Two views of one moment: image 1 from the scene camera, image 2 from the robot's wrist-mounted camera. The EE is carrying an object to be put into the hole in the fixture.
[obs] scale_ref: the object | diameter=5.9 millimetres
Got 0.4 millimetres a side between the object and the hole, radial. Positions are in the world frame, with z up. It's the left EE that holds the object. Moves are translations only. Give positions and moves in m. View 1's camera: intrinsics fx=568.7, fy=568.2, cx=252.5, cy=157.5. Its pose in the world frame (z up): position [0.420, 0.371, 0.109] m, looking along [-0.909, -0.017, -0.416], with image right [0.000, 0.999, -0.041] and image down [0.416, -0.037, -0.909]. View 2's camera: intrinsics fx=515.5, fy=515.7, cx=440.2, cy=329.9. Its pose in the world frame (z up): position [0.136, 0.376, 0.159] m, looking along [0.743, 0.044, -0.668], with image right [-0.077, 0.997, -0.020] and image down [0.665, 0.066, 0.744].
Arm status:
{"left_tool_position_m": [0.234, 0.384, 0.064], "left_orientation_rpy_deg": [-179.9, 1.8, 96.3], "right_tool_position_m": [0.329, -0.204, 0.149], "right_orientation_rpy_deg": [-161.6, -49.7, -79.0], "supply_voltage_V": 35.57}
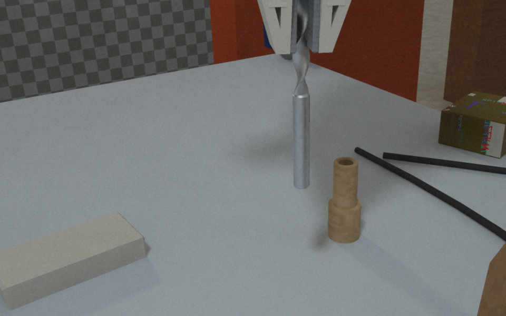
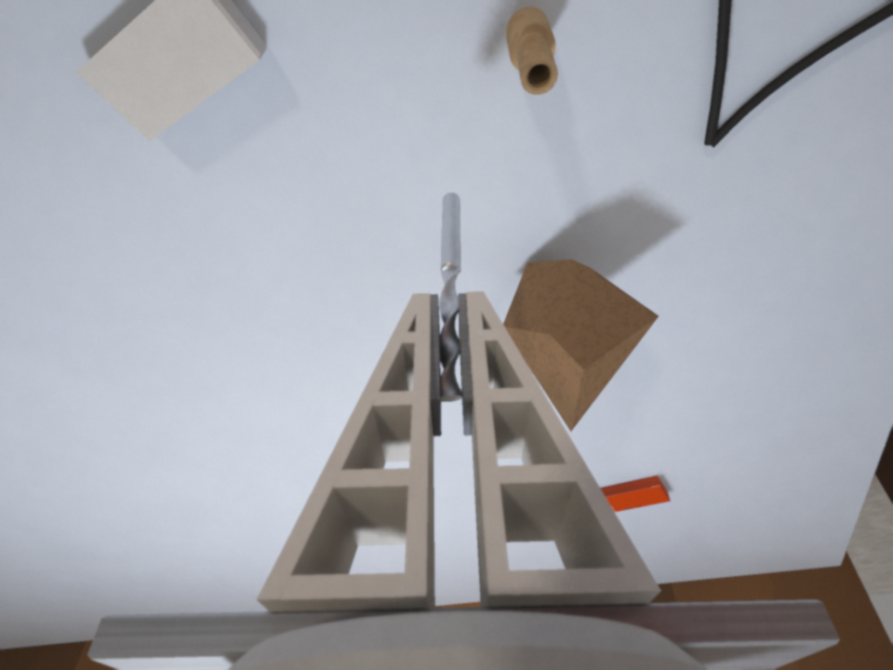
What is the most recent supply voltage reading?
35.57 V
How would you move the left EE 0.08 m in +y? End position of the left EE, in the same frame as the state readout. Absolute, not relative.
[0.234, 0.464, 0.064]
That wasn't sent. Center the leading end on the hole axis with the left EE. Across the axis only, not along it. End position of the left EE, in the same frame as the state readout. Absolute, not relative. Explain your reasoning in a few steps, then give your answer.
Now at [0.234, 0.384, 0.064]
Move by [-0.038, 0.022, 0.000]
x: 0.234 - 0.038 = 0.196
y: 0.384 + 0.022 = 0.406
z: 0.064 + 0.000 = 0.064
Final answer: [0.196, 0.406, 0.064]
